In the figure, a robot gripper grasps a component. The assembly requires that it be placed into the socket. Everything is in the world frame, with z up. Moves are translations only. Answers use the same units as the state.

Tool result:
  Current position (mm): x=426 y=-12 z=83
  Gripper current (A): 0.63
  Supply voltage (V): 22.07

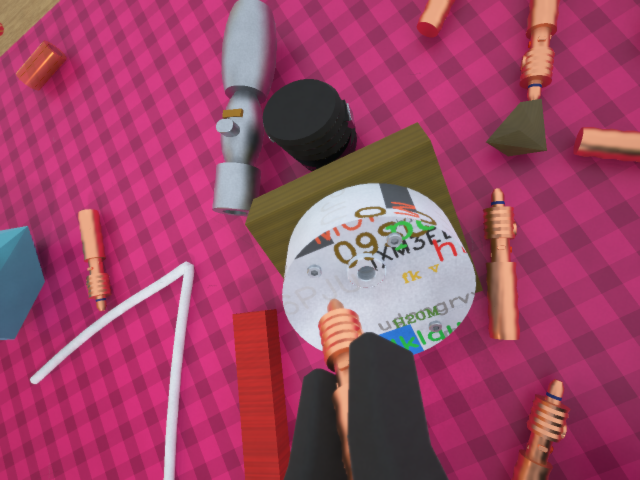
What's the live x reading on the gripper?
426 mm

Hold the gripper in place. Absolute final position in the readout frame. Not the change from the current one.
x=426 y=-12 z=83

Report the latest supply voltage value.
22.07 V
